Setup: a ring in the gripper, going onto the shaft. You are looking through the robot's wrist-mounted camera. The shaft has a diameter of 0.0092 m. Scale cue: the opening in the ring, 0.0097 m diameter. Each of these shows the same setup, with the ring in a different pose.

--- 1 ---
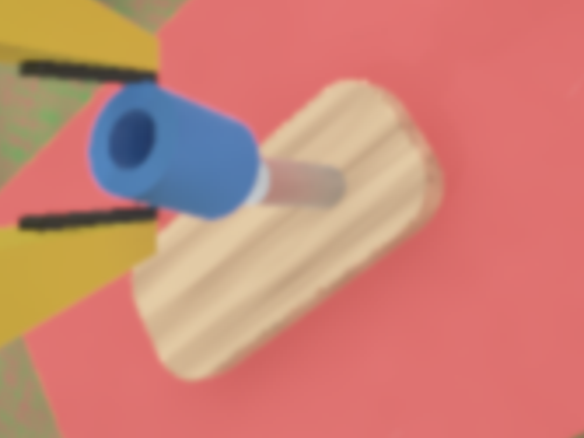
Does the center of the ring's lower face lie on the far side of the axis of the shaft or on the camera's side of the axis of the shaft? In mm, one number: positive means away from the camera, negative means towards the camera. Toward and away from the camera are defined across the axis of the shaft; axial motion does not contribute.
-1.5
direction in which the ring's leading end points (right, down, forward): [0.52, 0.23, 0.82]
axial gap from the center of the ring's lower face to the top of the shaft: 11.3 mm

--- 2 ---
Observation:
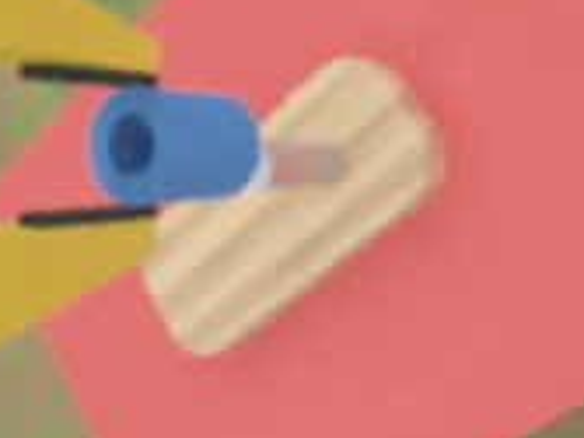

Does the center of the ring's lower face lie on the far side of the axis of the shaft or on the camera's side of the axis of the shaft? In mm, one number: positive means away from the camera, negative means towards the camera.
-1.6
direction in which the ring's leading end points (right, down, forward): [0.54, 0.00, 0.84]
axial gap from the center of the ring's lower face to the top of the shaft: 11.3 mm

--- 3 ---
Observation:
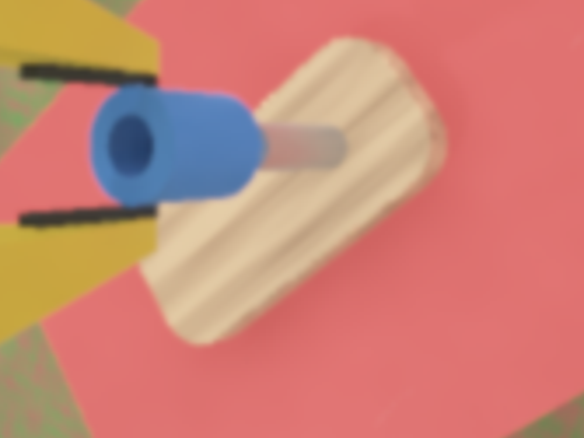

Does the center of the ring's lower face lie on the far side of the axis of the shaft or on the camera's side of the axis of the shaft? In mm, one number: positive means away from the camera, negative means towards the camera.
0.1
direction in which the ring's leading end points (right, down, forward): [0.55, 0.00, 0.84]
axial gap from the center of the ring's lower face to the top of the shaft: 7.8 mm

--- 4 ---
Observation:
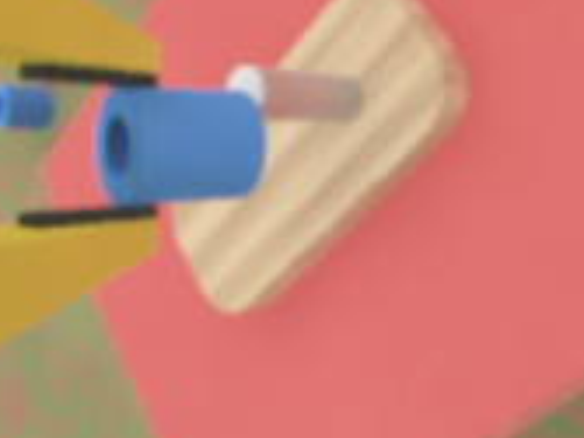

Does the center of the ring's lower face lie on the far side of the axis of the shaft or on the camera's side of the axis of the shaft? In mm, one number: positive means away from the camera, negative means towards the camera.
-3.8
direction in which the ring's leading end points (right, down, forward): [0.81, -0.02, 0.58]
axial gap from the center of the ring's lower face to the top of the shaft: 4.9 mm

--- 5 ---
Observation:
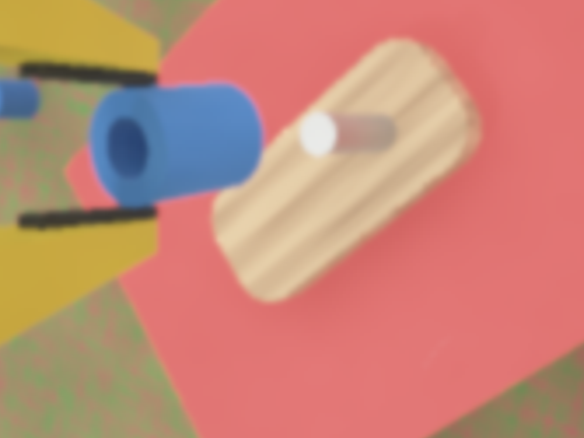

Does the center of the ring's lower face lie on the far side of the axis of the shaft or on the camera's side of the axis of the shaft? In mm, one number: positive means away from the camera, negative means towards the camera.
-9.1
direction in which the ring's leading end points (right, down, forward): [0.62, -0.10, 0.78]
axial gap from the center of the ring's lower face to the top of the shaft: 42.5 mm

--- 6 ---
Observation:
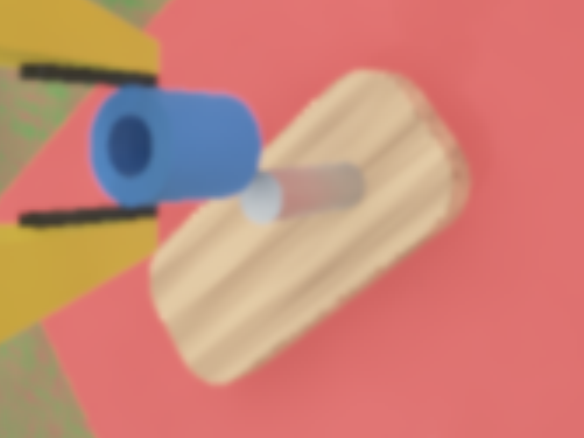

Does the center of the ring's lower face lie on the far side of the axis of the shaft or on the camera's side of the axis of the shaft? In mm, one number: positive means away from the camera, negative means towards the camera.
5.2
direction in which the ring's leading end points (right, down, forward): [0.57, 0.00, 0.82]
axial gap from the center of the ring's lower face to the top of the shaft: 2.8 mm

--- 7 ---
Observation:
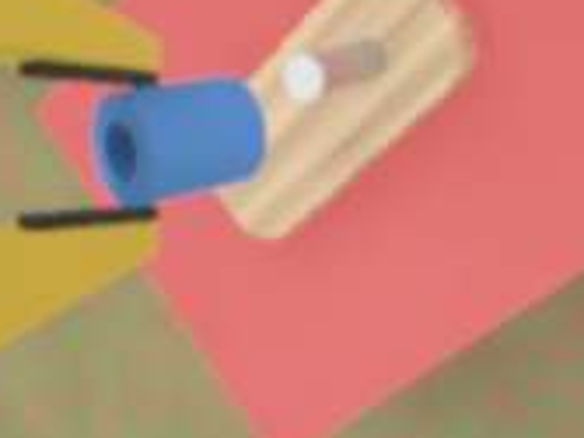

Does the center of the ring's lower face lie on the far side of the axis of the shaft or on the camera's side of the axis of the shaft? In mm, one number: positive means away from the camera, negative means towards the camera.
-4.7
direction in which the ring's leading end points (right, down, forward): [0.75, -0.18, 0.63]
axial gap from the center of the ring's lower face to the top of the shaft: 31.4 mm

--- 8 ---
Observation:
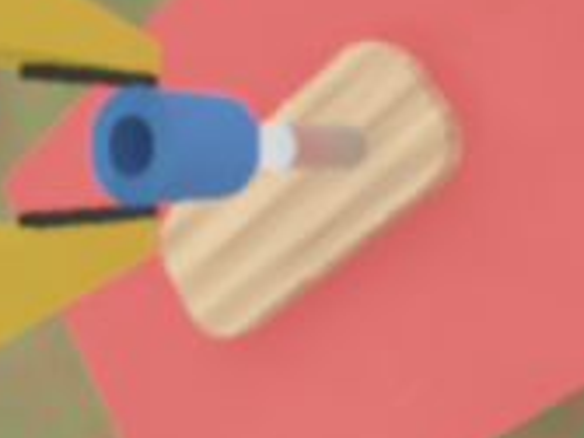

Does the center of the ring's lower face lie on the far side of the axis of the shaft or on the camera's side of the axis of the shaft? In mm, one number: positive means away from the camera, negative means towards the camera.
0.0
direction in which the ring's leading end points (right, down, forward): [0.54, 0.00, 0.84]
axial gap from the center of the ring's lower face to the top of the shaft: 16.8 mm
